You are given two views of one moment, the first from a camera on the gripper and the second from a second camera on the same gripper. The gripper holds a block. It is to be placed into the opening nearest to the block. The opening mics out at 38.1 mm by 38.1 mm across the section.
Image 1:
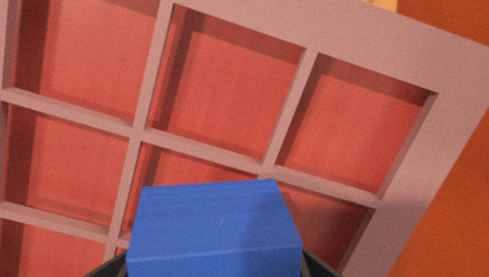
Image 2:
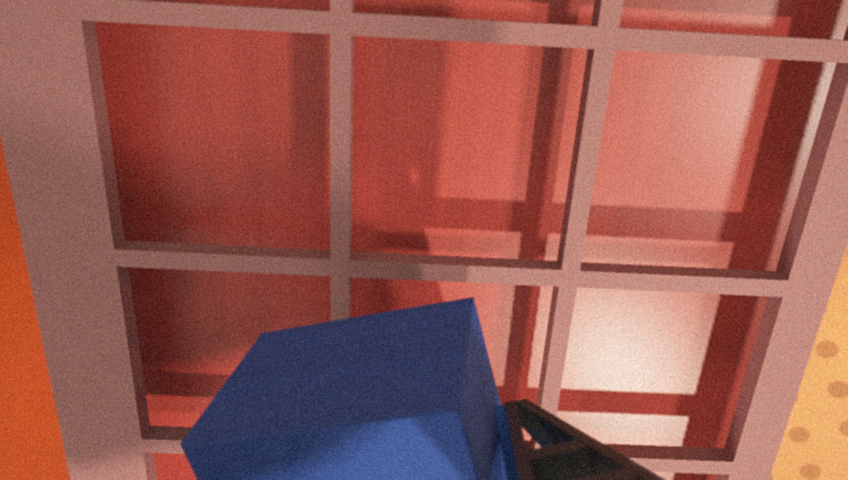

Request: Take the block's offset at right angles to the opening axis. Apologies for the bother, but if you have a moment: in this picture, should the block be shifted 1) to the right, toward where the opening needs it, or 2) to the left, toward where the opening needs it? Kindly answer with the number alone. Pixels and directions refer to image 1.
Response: 2
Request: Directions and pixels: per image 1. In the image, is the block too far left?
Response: No
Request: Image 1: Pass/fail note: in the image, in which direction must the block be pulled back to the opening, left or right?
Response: Left
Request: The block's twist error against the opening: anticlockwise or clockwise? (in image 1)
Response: The twist error is anticlockwise.
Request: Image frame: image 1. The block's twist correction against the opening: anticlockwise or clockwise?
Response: The twist correction is clockwise.
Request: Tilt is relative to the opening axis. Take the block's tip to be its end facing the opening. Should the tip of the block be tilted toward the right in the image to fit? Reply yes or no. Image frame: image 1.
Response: yes
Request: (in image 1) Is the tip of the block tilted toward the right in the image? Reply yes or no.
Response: no
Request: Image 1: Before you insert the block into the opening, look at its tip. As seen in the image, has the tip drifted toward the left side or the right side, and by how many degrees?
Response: The left side, 7.9 degrees
